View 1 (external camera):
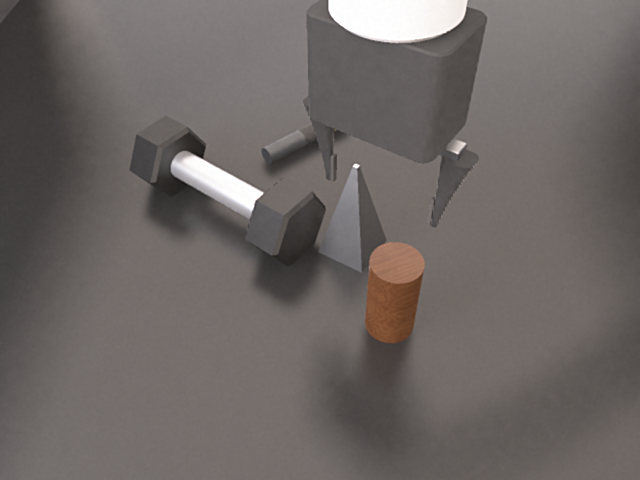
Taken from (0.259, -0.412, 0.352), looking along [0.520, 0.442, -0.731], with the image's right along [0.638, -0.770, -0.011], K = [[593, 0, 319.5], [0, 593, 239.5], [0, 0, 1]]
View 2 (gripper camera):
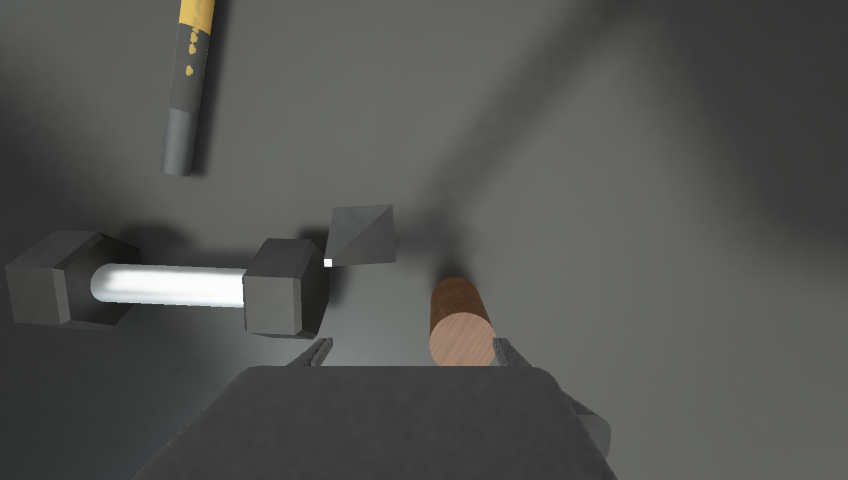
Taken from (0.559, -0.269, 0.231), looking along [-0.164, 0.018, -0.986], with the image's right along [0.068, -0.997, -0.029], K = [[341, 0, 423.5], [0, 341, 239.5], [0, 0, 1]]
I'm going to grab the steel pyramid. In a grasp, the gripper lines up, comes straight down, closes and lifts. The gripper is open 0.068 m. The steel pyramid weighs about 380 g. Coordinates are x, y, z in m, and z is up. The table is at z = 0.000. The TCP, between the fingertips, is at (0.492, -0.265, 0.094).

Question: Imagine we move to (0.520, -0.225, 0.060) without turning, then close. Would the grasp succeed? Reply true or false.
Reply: true

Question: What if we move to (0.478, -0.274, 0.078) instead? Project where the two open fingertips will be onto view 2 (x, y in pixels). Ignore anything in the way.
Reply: (360, 355) and (502, 355)

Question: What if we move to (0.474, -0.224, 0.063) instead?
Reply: (274, 340) and (401, 340)
